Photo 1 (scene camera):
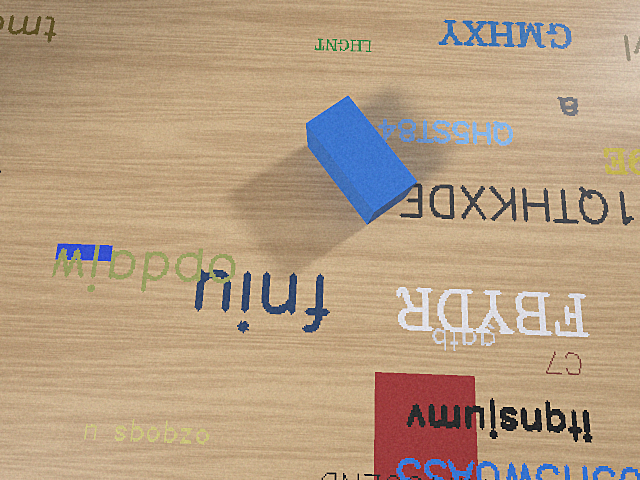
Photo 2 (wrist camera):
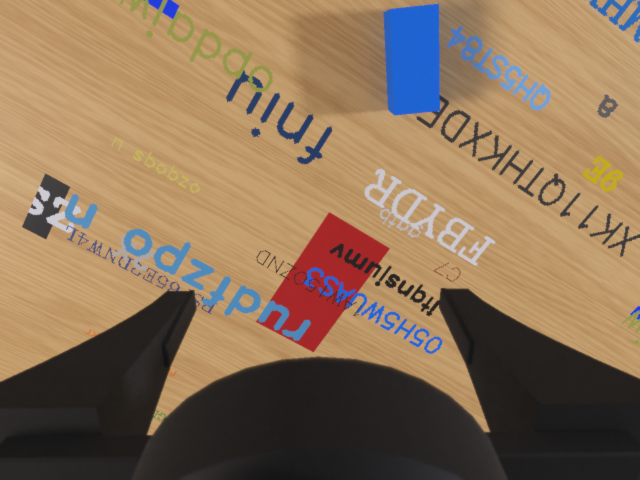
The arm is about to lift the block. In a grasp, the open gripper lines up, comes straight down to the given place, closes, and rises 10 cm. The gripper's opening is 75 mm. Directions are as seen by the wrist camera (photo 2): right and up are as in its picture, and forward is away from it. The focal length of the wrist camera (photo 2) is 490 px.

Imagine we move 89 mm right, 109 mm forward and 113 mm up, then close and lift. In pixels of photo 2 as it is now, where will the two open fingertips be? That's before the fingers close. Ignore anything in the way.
(416, 62) and (557, 61)

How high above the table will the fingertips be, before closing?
15 mm

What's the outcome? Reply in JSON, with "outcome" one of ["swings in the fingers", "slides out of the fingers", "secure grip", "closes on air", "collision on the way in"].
{"outcome": "collision on the way in"}

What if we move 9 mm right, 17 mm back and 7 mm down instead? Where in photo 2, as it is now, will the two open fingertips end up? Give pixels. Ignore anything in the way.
(213, 332) and (488, 329)

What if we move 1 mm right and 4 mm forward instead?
(201, 298) and (439, 296)

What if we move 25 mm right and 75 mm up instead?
(276, 56) and (520, 55)

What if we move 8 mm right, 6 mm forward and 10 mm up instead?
(226, 265) and (459, 263)
